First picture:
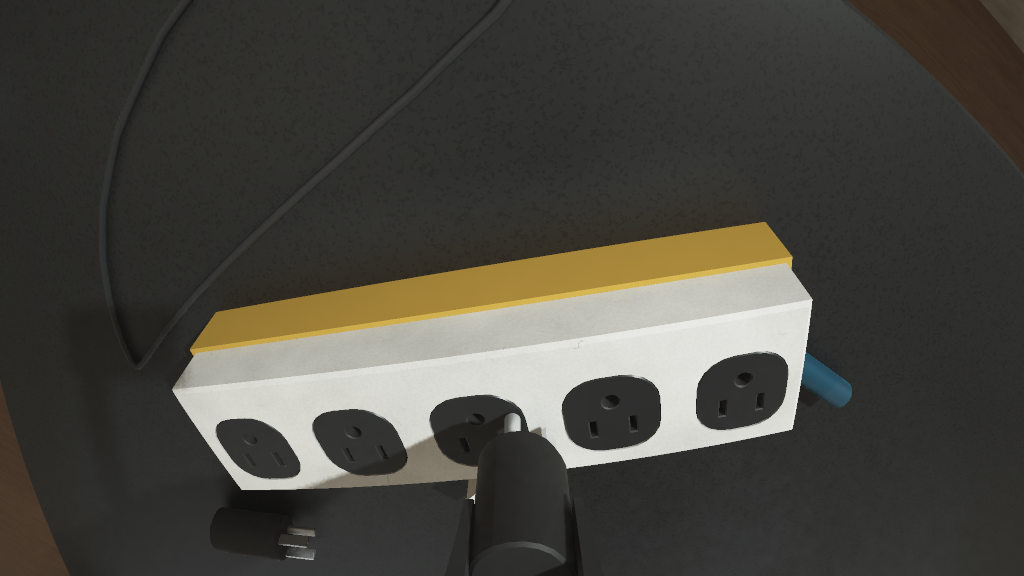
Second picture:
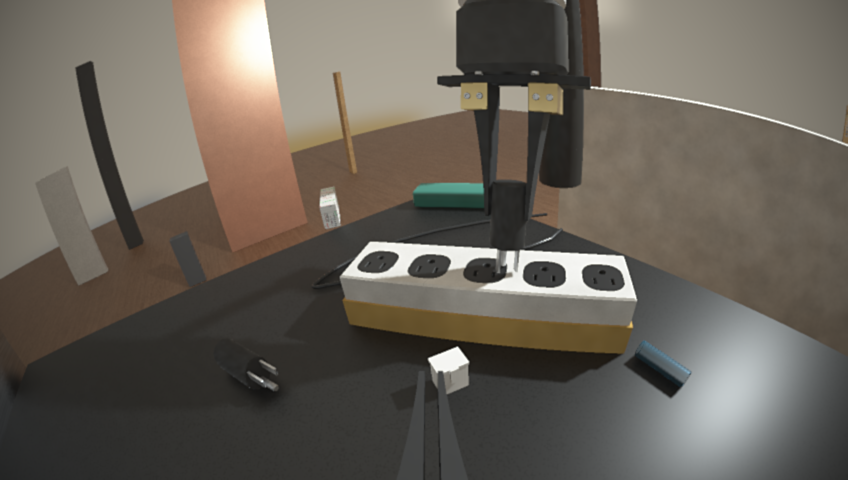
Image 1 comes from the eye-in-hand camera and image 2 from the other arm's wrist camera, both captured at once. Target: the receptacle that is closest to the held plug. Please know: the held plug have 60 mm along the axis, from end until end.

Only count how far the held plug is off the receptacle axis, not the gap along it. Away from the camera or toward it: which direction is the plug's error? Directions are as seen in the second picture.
Toward the camera.
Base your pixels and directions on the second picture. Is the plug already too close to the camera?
Yes
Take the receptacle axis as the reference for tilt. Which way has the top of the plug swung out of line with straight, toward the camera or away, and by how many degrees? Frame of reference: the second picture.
Away from the camera, 10.5°
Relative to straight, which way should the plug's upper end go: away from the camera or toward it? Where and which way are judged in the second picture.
Its upper end should go toward the camera.
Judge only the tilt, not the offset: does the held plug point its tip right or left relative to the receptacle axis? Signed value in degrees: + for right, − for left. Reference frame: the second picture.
-4.3
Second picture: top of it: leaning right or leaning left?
right
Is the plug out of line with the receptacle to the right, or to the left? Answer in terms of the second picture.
right
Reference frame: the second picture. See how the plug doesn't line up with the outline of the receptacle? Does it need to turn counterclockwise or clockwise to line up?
clockwise
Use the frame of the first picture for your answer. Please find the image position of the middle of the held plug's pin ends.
(522, 431)
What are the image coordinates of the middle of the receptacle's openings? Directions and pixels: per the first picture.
(480, 433)
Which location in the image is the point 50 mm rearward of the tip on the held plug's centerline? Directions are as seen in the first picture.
(523, 551)
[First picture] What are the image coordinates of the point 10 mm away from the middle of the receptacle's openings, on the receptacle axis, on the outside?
(478, 457)
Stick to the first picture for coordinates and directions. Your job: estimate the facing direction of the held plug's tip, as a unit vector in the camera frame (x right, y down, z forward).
[0.01, -0.36, 0.93]
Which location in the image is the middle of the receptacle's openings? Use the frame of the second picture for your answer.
(485, 269)
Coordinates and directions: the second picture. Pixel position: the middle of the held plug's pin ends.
(504, 268)
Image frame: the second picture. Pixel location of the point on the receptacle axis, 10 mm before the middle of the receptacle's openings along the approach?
(485, 257)
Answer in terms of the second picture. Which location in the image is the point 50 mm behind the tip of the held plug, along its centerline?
(509, 197)
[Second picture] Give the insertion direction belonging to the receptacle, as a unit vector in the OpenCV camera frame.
[0.11, 0.88, 0.47]
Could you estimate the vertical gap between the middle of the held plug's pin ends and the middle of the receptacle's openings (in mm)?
2.0 mm
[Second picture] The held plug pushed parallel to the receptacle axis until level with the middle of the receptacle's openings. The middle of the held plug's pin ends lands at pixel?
(504, 270)
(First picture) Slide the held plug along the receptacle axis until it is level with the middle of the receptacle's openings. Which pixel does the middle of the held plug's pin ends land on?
(522, 427)
